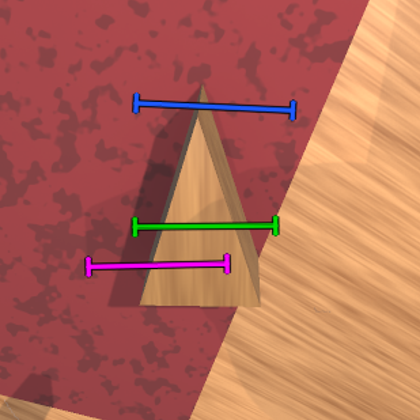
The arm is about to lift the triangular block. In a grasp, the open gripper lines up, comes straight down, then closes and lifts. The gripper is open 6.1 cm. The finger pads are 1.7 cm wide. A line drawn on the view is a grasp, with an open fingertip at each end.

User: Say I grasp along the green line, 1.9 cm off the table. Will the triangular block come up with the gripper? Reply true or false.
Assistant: true
